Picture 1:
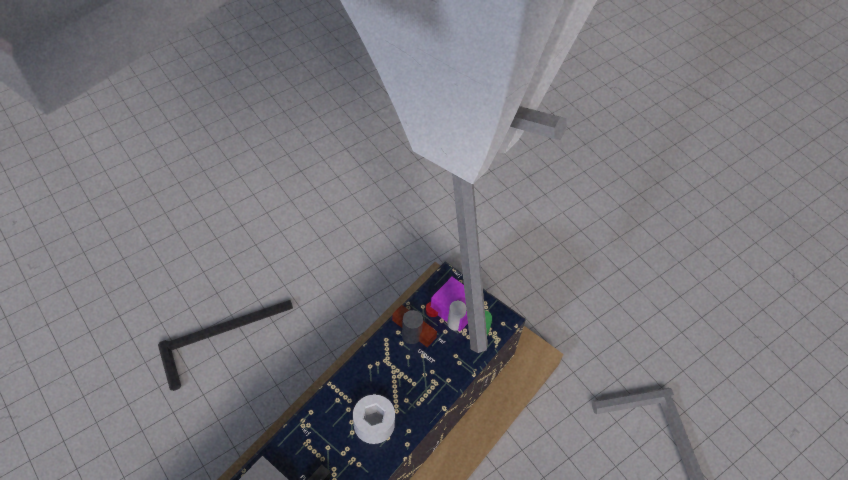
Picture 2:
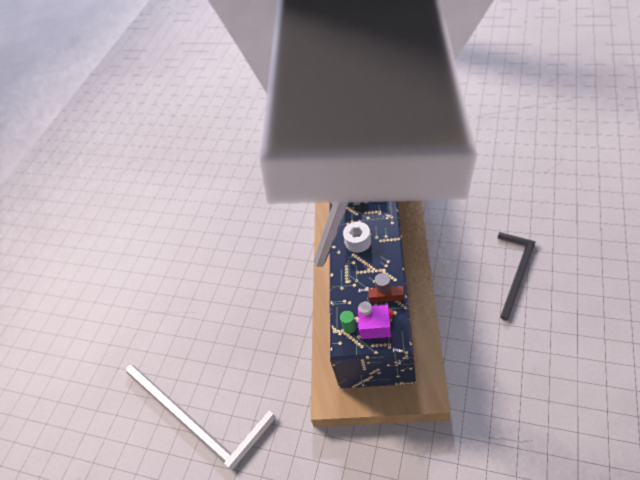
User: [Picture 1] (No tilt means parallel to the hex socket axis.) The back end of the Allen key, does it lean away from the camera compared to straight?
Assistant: Yes
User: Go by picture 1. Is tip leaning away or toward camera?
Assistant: toward
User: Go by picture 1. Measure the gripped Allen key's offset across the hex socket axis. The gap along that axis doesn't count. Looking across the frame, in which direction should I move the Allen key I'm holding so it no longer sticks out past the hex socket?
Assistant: To the left.
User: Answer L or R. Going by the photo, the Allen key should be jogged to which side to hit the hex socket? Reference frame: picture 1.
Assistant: L
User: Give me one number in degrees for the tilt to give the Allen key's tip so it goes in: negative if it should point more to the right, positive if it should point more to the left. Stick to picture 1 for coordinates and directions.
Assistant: +11.1°
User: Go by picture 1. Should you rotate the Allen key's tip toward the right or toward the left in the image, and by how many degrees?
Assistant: Toward the left, 11.1°
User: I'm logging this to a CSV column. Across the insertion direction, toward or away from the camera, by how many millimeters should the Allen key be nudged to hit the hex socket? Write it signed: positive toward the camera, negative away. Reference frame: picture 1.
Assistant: 12.1
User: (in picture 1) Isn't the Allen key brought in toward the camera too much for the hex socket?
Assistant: No
